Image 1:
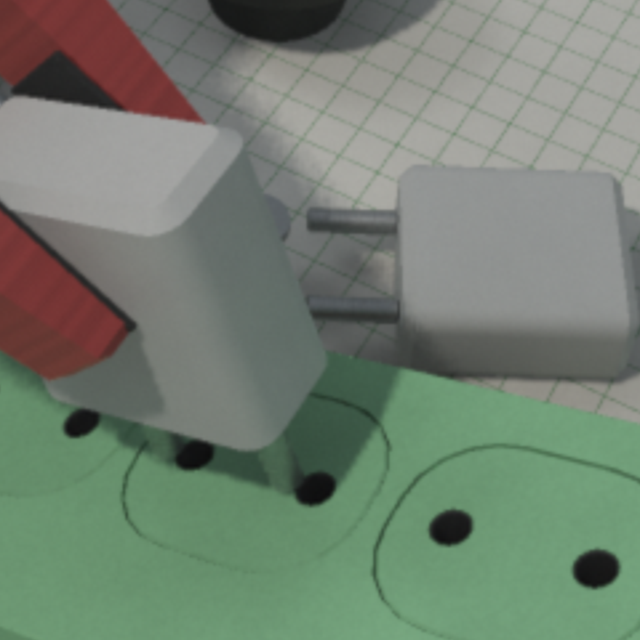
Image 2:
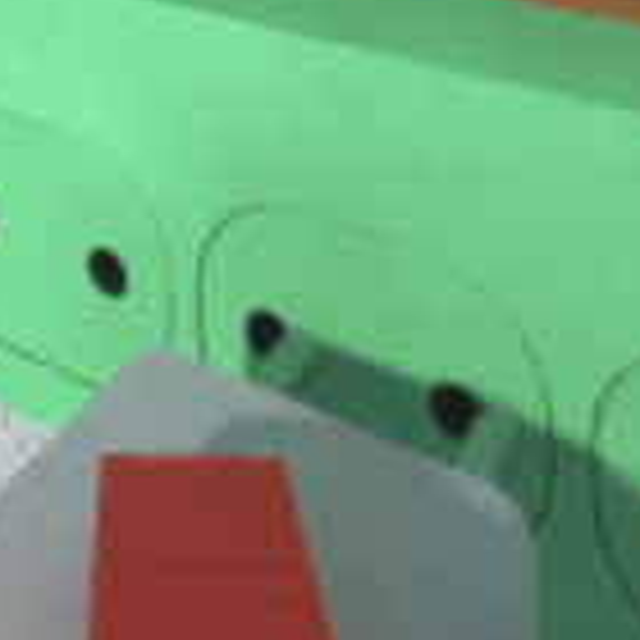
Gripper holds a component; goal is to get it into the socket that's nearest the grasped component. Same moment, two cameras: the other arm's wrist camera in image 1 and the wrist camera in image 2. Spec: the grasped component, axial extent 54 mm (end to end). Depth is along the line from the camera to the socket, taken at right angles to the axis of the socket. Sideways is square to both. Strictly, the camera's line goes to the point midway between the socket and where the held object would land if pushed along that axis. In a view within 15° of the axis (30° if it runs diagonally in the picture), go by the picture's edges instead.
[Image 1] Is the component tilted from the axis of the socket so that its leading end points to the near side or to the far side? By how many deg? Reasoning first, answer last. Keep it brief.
If it were straight, the component would be seen about 44° from end-on
It's seen about 45° from end-on
Its tail end leans 45 - 44 = 1° to the far side, so its leading end points to the near side
Answer: Near side, 1°
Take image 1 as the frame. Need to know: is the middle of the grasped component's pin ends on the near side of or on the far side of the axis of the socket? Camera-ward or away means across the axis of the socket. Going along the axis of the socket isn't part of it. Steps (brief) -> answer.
Image 1: leading end at (228, 464), socket at (253, 471)
Image 2: leading end at (397, 388), socket at (359, 373)
Let g be the gap along the axis, d the offset away from image 1's camera, and s the offset to the right in image 1
s ≈ -2.6 mm
In image 1 it looks 2.2 mm out along the axis: 0.69 g + 0.72 d + 0.01 s = 2.2
In image 2 it looks 3.2 mm across the axis (right is positive): 0.99 d - 0.15 s = 3.2
Solving: g = 0.3 mm, d = 2.8 mm
Answer: Far side
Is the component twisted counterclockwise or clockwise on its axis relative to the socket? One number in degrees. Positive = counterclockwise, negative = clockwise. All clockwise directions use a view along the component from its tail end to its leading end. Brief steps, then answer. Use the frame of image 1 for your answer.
Across its leading end, its midline runs from (220, 476) to (236, 453)
Matched to the socket, that would run from (220, 476) to (236, 453)
So it's rolled about 0°
Answer: 0
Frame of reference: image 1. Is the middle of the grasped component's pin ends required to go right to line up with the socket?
Yes
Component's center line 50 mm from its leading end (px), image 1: (93, 179)
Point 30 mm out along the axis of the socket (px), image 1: (180, 311)
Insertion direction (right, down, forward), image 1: [0.26, 0.72, 0.64]
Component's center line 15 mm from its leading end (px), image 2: (329, 490)
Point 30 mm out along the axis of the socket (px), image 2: (197, 590)
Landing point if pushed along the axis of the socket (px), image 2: (398, 386)
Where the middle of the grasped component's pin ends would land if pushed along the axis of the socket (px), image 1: (228, 466)
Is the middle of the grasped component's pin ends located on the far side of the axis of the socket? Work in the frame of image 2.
No
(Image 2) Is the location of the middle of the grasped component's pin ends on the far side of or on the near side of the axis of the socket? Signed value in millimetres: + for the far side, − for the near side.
-2.1
